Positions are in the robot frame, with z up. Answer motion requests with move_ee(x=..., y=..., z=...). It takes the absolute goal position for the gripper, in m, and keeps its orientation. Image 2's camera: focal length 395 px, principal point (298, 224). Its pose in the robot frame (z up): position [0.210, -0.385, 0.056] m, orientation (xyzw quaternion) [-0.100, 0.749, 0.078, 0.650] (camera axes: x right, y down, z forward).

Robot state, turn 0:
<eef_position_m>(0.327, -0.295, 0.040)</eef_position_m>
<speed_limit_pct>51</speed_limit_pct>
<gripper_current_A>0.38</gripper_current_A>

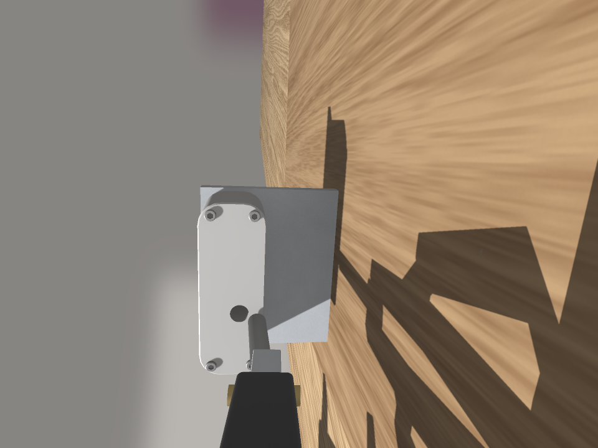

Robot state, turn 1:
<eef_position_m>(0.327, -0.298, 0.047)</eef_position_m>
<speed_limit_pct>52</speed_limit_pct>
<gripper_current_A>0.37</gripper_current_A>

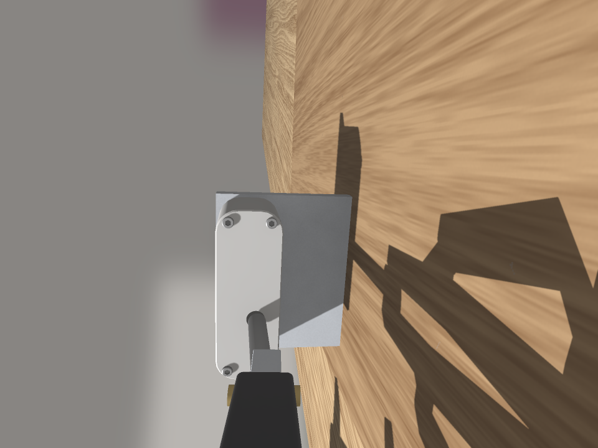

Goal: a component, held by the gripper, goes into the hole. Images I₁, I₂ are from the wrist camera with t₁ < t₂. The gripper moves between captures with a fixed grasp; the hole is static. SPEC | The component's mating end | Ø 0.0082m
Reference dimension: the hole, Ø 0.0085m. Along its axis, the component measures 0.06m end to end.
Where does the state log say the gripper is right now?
(0.327, -0.298, 0.047)
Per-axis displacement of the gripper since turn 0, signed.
(0.000, -0.003, 0.007)
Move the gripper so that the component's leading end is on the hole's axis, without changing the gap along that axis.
move_ee(x=0.327, y=-0.298, z=0.048)
